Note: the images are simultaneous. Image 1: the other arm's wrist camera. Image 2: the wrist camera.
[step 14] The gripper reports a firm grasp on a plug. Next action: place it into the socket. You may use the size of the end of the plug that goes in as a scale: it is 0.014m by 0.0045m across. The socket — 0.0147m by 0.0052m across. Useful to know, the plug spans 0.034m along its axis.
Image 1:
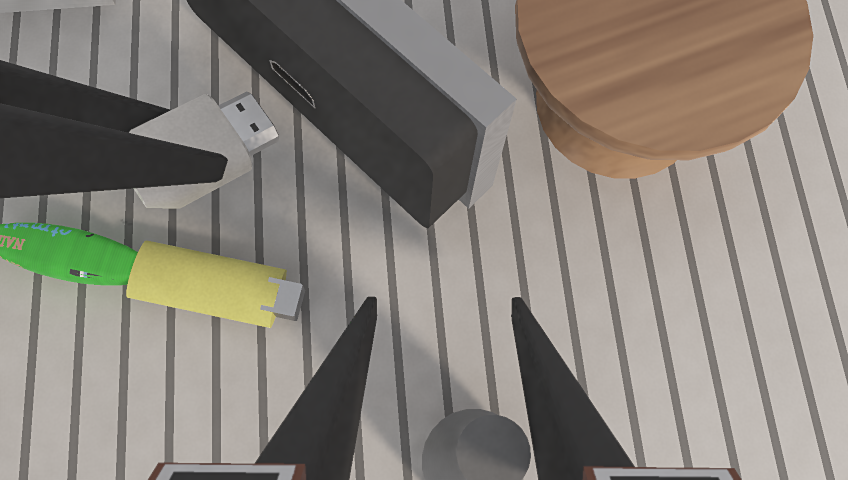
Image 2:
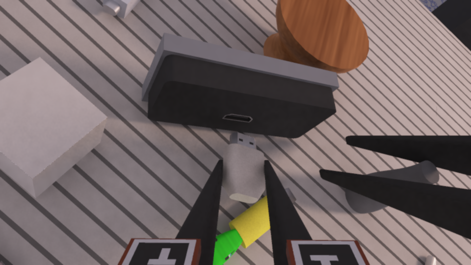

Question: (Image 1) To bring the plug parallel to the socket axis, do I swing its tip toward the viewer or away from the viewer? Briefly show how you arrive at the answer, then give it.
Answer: If it were straight, the plug would be seen about 79° from end-on
It's seen about 76° from end-on
Its back end leans 79 - 76 = 3° toward the viewer, so its tip points away from the viewer
Answer: toward
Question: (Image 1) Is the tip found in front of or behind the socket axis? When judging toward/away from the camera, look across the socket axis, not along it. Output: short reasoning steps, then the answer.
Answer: Image 1: tip at (263, 114), socket at (291, 81)
Image 2: tip at (243, 136), socket at (238, 117)
Let g be the gap along the axis, d the offset away from image 1's camera, and s the offset downward in image 1
s ≈ 1.4 mm
In image 1 it looks 10.2 mm out along the axis: 0.97 g + 0.25 d = 10.2
In image 2 it looks 2.0 mm across the axis (right is positive): -0.82 d + 0.57 s = 2.0
Solving: g = 10.9 mm, d = -1.5 mm
Answer: in front
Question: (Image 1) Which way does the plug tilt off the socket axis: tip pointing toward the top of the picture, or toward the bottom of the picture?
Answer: down
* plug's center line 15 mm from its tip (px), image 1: (207, 142)
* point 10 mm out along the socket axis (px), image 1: (261, 107)
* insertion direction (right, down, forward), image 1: [0.70, -0.67, 0.24]
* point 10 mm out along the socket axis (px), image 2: (239, 135)
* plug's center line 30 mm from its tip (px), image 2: (243, 190)
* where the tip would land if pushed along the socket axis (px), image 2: (242, 117)
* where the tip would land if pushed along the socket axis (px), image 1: (296, 85)
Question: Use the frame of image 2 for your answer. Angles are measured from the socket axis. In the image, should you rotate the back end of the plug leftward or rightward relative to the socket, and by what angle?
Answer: Rightward, 4°
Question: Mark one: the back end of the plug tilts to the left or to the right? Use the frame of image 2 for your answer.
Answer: left
